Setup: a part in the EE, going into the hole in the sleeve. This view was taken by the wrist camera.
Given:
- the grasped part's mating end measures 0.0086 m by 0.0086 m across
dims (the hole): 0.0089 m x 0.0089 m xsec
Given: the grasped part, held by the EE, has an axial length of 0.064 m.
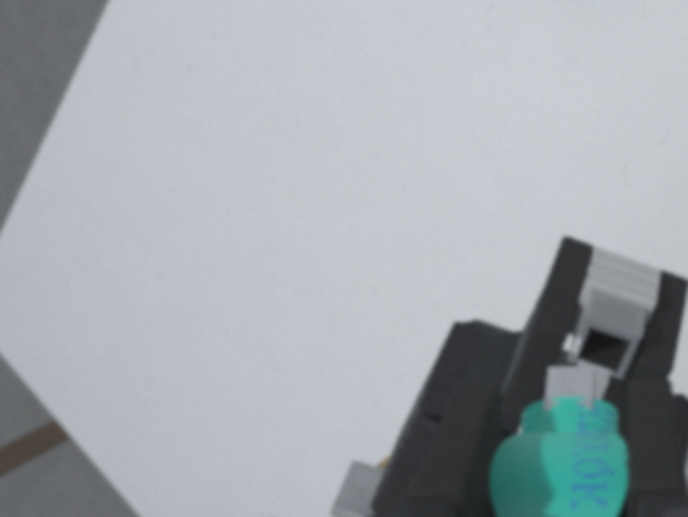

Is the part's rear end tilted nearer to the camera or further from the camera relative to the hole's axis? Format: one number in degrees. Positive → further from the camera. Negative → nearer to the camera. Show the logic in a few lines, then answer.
If it were straight, the part would be seen about 42° from end-on
It's seen about 39° from end-on
Its rear end leans 42 - 39 = 3° nearer to the camera, so its tip points further from the camera
=> -3
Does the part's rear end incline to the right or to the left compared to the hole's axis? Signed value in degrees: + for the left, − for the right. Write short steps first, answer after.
Tip at [572, 383]
30 mm back along its center line: [564, 499]
If it were straight, that would be at [544, 501]
The difference has a component of 19.4 px to the right
At about 6.09 px/mm, that's 19.4 / 6.09 = 3.2 mm
Its rear end leans asin(3.2 / 30) = 6° that way, so its tip points to the left
=> -6
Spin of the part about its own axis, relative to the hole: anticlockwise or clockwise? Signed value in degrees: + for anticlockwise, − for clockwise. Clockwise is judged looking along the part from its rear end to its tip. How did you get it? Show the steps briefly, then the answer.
Across its tip, its midline runs from [551, 383] to [593, 382]
Matched to the hole, that would run from [552, 377] to [592, 388]
So it's rolled about 21° anticlockwise
=> 21
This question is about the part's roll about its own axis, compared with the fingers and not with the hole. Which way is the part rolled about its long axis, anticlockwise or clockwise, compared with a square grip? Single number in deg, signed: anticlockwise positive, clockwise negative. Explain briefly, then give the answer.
Across its tip, its midline runs from [551, 383] to [593, 382]
Square in the fingers, that would run from [551, 383] to [593, 382]
So it's rolled about 0°
=> 0
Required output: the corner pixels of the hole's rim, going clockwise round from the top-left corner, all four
[589, 326], [631, 341], [617, 372], [576, 358]
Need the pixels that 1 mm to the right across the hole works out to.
4.9
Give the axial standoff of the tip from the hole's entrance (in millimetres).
11.9 mm
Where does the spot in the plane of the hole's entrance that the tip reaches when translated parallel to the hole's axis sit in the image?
[581, 344]
